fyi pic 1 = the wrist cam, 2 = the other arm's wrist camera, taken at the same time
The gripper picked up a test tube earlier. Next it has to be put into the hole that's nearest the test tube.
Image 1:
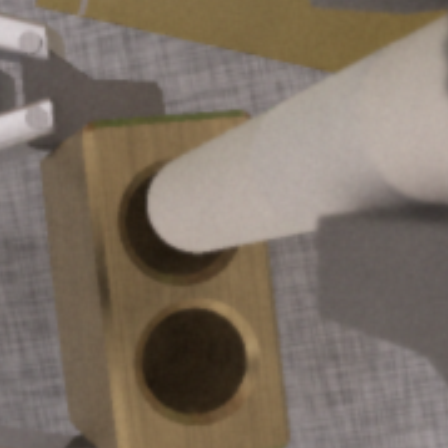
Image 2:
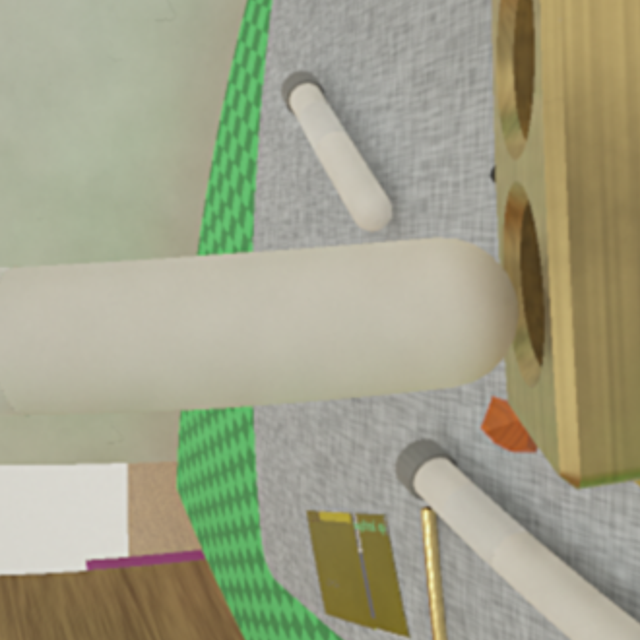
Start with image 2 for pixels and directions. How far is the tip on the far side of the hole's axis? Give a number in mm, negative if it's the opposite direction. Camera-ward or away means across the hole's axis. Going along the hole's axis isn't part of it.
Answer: +0.7
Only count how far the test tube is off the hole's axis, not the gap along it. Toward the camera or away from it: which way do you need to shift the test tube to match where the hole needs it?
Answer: Toward
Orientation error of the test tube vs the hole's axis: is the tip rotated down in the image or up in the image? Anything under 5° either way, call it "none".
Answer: none
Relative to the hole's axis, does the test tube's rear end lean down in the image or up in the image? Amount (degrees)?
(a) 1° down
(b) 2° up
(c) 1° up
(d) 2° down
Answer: d
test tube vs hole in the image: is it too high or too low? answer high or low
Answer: low
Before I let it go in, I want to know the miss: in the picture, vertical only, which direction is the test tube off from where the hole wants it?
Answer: Down
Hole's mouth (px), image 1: [181, 221]
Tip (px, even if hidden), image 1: [183, 208]
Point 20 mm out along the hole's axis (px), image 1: [217, 215]
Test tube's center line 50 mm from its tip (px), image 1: [300, 166]
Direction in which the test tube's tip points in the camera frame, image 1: [-0.30, 0.21, 0.93]
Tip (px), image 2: [515, 305]
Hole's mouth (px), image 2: [521, 284]
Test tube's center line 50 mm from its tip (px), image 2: [59, 339]
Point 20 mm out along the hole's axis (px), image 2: [329, 295]
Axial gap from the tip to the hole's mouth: 0.6 mm
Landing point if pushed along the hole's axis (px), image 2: [521, 304]
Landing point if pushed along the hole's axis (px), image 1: [182, 208]
